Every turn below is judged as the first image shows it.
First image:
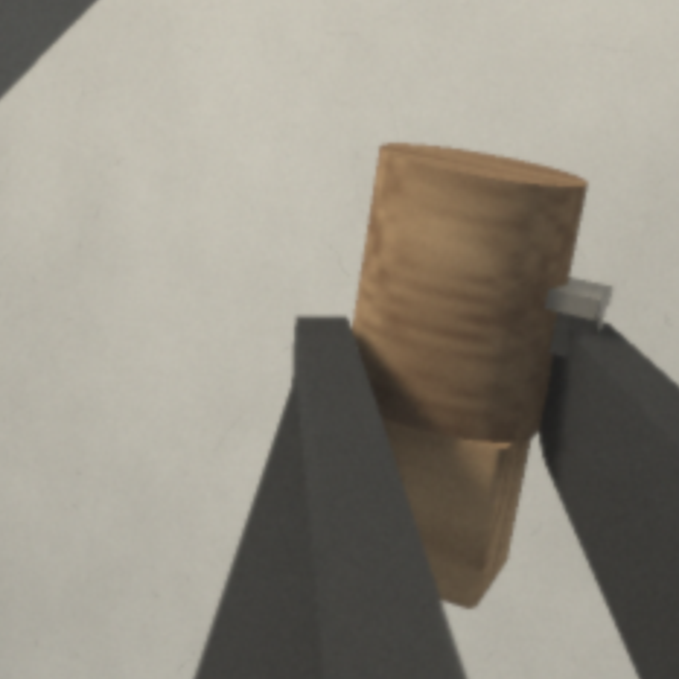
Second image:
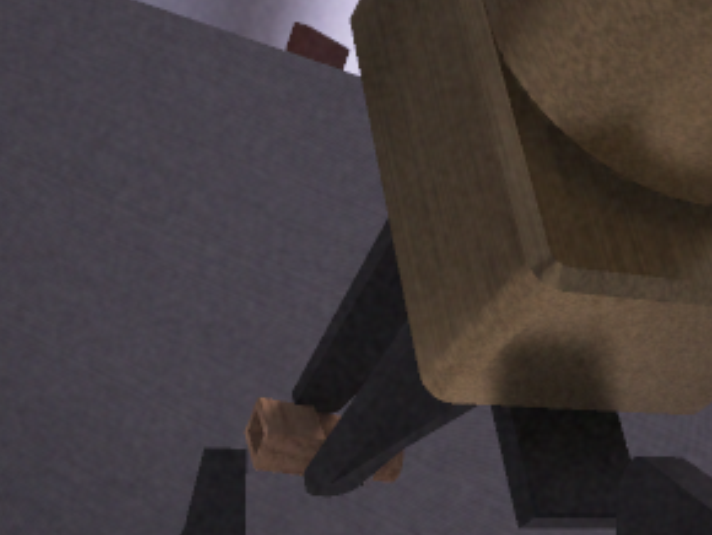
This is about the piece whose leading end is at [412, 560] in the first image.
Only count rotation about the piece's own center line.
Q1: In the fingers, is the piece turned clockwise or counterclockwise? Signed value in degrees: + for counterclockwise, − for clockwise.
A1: -27
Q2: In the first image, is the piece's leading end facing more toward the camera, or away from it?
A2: Away
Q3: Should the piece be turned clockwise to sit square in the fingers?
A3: No
